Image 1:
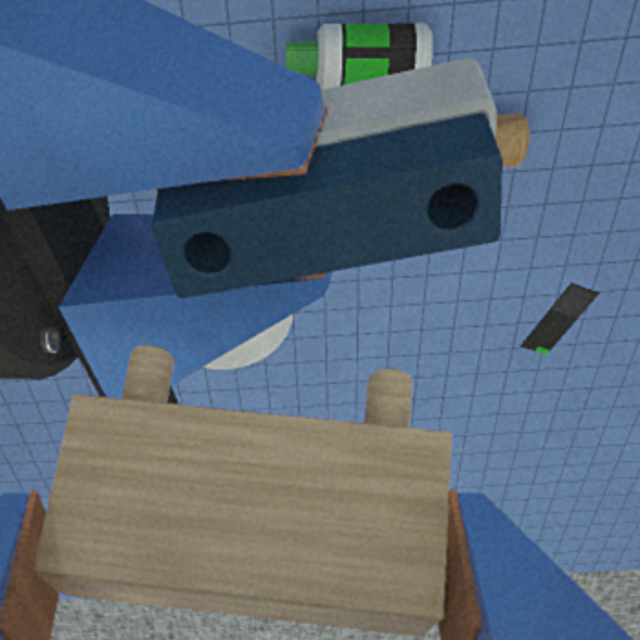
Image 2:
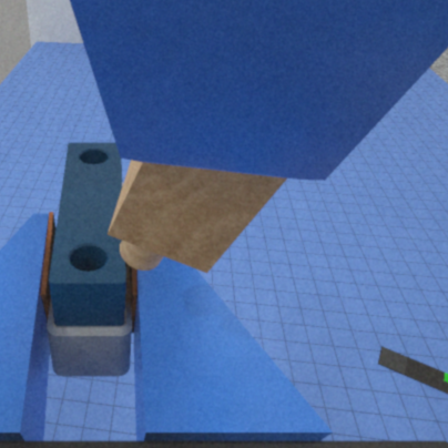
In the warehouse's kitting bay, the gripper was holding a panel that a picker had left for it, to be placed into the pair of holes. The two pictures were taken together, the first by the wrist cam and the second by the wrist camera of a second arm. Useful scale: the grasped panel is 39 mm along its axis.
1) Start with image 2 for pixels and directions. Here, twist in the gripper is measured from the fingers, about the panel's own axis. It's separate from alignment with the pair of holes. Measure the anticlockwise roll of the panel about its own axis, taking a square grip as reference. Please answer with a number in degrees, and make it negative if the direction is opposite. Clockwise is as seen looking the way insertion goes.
+1
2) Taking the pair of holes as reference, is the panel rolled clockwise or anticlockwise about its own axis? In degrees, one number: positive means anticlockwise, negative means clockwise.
-12
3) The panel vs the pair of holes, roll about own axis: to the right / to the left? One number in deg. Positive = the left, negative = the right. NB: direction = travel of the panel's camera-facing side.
+12
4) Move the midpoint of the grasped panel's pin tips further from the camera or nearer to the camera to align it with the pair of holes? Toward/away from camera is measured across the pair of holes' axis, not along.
further
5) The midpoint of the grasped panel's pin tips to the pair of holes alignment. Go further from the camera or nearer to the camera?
further
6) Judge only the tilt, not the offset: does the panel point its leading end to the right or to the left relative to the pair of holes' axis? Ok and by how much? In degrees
left, 17°
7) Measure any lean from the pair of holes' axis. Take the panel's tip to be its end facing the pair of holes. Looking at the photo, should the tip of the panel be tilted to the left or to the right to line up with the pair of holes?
To the right.
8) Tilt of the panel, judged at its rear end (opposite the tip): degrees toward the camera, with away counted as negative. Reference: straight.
11°
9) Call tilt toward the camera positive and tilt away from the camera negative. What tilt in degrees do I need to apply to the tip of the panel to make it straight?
+11°
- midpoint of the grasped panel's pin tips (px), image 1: (270, 365)
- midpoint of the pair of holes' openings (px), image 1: (326, 232)
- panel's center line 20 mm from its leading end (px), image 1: (254, 483)
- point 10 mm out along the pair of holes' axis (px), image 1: (329, 271)
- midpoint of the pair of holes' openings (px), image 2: (91, 199)
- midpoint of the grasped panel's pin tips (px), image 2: (157, 179)
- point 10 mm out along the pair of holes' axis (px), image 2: (90, 161)
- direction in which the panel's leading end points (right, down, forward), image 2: [-0.29, 0.61, 0.73]
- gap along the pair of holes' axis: 13 mm
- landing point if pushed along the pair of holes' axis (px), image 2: (153, 232)
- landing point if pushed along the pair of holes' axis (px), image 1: (271, 313)
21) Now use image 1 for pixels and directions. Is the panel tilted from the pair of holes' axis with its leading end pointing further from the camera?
no
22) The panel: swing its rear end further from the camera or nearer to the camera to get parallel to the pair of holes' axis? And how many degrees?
nearer, 19°
